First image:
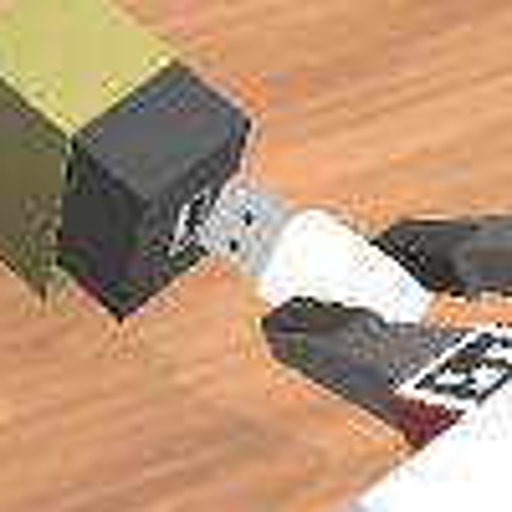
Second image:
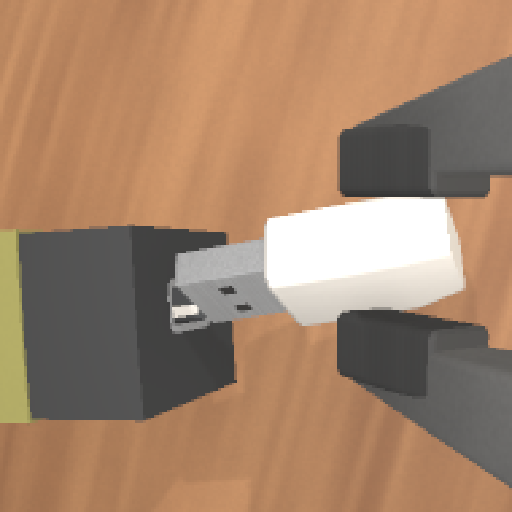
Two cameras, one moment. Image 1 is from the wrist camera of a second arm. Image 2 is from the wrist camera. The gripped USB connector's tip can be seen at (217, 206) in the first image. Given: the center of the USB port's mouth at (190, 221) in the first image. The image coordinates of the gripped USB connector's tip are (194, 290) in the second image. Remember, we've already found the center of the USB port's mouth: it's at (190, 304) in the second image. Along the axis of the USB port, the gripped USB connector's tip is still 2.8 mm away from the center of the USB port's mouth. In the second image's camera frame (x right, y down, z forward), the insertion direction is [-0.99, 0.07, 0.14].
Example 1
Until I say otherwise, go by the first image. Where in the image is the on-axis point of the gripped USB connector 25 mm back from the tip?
(355, 300)

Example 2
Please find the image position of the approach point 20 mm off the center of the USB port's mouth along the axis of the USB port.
(287, 304)

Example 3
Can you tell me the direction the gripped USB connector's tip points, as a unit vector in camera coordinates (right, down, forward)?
[-0.72, -0.53, 0.44]

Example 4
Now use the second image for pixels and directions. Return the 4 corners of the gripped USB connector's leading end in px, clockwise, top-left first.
(175, 253), (213, 293), (212, 324), (173, 286)

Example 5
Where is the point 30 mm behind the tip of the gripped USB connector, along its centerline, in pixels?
(425, 249)

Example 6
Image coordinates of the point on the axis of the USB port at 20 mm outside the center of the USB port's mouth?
(335, 297)

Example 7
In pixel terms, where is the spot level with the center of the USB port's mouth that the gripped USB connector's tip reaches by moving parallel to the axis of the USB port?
(174, 290)

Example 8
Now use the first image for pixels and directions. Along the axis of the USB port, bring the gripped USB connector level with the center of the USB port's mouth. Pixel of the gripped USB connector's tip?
(203, 195)

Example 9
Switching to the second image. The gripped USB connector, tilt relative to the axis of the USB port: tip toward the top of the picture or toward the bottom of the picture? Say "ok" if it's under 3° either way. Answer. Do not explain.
down

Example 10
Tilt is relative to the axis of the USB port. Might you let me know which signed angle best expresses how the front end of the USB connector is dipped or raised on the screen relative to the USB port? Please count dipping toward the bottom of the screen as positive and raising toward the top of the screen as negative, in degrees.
+6°

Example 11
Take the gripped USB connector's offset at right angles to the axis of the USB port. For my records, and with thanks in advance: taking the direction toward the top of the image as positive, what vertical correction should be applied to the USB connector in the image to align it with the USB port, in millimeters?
-1.8 mm

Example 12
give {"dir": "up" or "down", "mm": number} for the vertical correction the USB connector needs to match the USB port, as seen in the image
{"dir": "down", "mm": 1.8}

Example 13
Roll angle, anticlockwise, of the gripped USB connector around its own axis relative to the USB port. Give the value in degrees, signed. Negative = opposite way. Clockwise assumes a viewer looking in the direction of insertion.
-27

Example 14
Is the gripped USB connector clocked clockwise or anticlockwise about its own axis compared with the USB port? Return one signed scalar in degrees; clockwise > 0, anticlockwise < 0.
27

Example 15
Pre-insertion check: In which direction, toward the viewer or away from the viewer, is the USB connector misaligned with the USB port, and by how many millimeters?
Toward the viewer, 5.3 mm

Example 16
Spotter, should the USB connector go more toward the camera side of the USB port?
No

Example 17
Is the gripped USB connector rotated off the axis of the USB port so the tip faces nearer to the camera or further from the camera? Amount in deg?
further, 1°

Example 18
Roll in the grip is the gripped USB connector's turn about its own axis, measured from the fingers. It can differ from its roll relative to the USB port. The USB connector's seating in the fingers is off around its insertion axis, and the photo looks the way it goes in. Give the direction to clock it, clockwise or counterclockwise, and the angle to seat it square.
counterclockwise, 30°

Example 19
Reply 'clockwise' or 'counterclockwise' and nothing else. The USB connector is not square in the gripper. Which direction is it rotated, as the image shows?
clockwise
